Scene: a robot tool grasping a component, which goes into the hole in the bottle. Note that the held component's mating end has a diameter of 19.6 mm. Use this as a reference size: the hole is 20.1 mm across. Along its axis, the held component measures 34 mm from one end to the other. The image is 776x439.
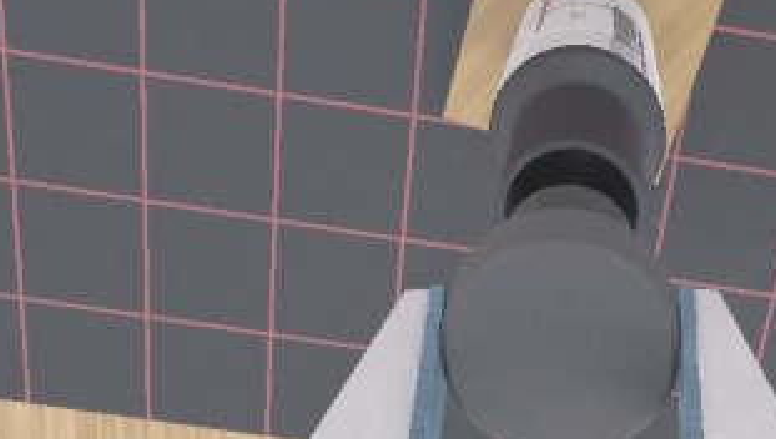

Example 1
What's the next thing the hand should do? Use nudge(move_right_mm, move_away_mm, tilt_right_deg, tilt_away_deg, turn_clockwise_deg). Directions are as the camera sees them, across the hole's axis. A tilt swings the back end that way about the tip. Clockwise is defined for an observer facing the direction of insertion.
nudge(0.0, 0.0, 0, 0, 0)
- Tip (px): [568, 247]
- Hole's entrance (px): [571, 213]
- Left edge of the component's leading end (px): [503, 241]
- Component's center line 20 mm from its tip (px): [563, 306]
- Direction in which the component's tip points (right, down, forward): [0.00, -0.46, 0.89]
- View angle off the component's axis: 21 degrees
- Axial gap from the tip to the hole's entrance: 13.9 mm
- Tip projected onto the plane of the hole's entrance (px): [571, 213]
